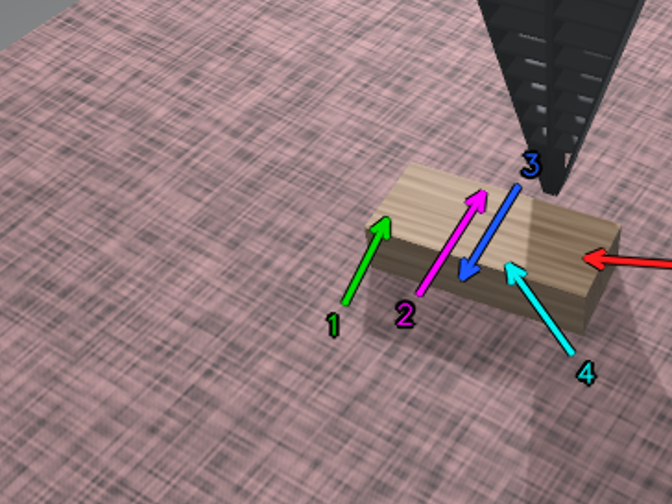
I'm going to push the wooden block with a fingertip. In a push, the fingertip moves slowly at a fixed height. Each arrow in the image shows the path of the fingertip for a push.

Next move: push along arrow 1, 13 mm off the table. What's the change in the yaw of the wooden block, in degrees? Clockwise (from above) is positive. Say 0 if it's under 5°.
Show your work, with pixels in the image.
The push goes from (345, 303) to (386, 220).
In the image, it goes mostly up.
The center of mass is at (494, 246).
The push's line passes left of the center of mass.
Pushing up, left of the center of mass, turns it clockwise.
Answer: 20
